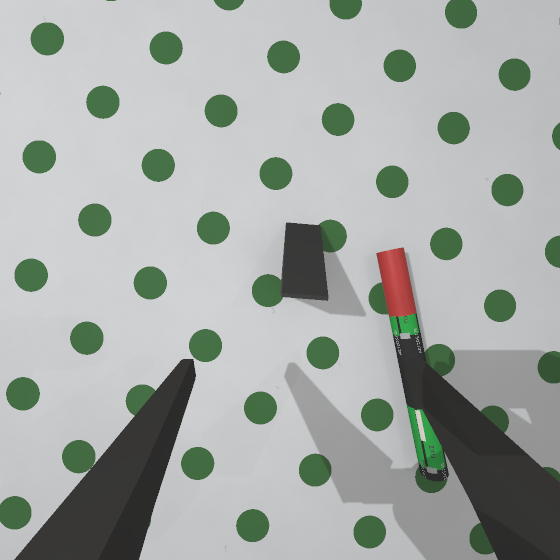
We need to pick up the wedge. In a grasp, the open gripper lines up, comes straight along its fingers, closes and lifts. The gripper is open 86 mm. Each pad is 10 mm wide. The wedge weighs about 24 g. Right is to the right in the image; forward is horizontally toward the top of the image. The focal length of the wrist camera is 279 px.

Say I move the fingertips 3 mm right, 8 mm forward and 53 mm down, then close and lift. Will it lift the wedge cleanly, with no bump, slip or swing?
No.
